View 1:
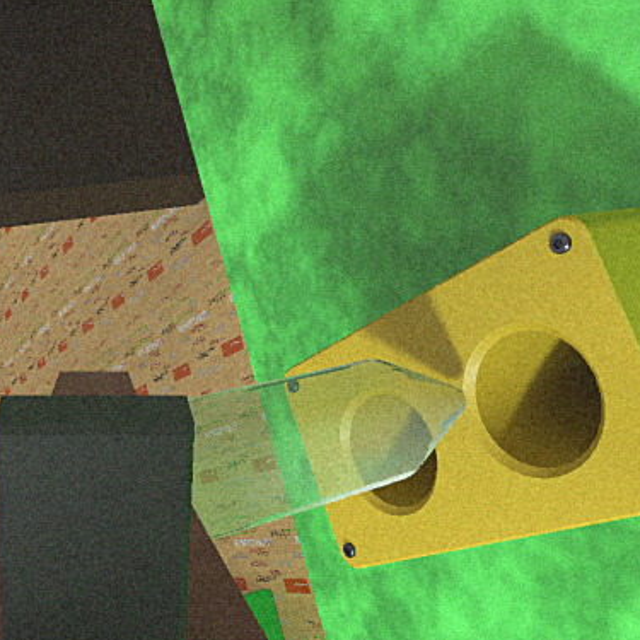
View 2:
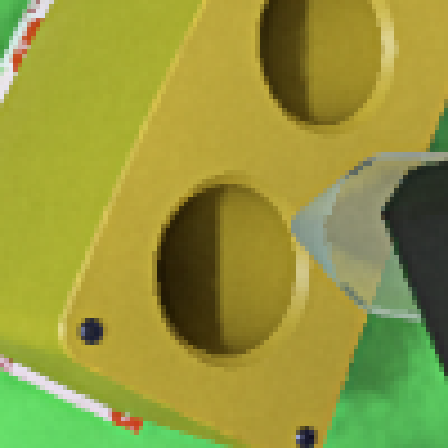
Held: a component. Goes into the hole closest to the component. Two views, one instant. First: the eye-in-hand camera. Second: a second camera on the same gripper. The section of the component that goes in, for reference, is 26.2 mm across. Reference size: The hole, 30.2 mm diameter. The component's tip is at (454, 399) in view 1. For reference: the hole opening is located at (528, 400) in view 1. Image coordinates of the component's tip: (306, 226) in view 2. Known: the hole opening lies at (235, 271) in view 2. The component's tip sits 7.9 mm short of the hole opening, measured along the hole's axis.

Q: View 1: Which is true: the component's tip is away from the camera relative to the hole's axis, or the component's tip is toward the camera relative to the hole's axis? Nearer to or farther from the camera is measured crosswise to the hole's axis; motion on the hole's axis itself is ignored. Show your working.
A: View 1: tip at (454, 399), hole at (528, 400)
View 2: tip at (306, 226), hole at (235, 271)
Let g be the gap along the axis, d the offset away from view 1's camera, and s the offset downward in view 1
s ≈ -3.9 mm
In view 1 it looks 14.3 mm out along the axis: 0.62 g + 0.78 d + 0.01 s = 14.3
In view 2 it looks -9.1 mm across the axis (down is positive): -0.9 d - 0.43 s = -9.1
Solving: g = 8.1 mm, d = 12.0 mm
Answer: Away
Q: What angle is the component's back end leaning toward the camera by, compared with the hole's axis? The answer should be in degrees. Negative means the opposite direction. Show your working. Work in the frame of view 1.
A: If it were straight, the component would be seen about 42° from end-on
It's seen about 40° from end-on
Its back end leans 42 - 40 = 2° toward the camera, so its tip points away from the camera
Answer: 2
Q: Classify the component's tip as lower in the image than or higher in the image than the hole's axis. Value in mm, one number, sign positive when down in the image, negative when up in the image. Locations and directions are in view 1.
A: -3.9
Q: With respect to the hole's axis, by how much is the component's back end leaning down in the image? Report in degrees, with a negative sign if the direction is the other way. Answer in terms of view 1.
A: 1
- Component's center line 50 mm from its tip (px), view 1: (283, 445)
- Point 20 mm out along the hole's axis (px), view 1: (462, 416)
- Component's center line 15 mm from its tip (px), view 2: (359, 231)
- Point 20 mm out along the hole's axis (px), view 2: (305, 279)
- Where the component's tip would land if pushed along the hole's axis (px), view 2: (279, 224)
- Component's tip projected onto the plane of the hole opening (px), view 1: (478, 394)
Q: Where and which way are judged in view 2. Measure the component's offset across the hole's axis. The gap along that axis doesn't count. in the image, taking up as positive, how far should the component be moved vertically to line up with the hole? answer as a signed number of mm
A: -8.8 mm
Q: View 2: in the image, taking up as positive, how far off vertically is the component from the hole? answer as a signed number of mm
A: +8.8 mm
